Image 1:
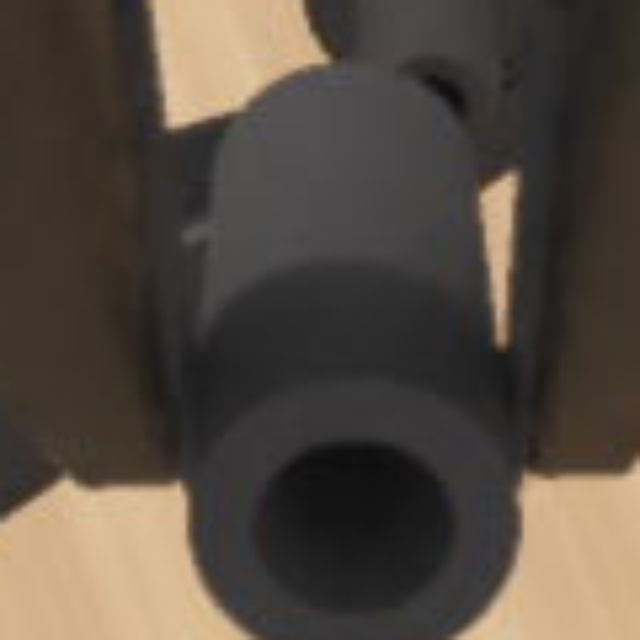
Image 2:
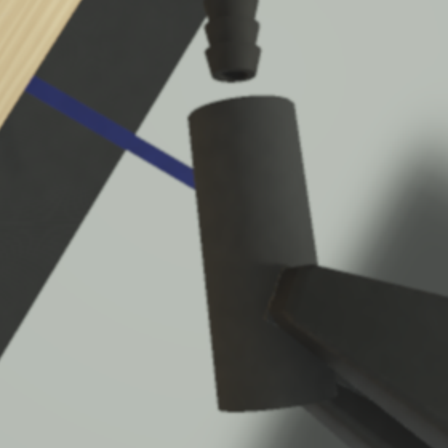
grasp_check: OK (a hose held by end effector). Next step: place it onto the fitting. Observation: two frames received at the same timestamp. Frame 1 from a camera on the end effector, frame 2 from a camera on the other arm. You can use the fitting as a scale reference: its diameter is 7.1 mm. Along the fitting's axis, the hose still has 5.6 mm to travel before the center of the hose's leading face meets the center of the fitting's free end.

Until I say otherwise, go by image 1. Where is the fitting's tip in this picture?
[431, 109]
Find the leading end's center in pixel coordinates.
[345, 187]
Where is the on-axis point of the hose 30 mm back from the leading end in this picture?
[354, 513]
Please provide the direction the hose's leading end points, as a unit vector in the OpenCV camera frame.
[-0.04, -0.59, 0.80]
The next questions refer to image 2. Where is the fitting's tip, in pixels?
[233, 75]
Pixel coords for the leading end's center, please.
[241, 109]
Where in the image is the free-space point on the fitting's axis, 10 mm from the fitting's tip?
[237, 155]
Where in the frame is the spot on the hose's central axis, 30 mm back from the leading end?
[276, 389]
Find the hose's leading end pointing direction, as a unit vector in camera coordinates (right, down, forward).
[-0.12, -0.95, 0.29]
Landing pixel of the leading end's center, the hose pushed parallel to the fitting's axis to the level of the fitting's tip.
[239, 63]
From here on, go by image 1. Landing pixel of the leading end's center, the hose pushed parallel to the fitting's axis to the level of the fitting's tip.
[344, 131]
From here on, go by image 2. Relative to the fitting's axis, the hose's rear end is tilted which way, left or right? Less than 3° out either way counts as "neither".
Right
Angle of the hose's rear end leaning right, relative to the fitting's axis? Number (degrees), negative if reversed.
5
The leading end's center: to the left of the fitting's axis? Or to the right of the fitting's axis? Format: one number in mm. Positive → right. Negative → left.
0.7
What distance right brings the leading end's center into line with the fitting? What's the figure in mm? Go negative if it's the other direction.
-0.7
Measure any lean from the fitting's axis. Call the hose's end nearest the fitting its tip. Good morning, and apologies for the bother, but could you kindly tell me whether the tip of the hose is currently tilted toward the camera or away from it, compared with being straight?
Toward
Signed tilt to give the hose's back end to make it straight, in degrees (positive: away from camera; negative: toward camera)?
-2°
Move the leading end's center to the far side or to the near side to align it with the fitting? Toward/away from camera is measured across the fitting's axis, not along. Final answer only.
Far side
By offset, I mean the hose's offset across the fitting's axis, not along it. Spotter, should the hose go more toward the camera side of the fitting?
No
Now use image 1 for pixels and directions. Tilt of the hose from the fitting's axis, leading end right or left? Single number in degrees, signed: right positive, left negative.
0
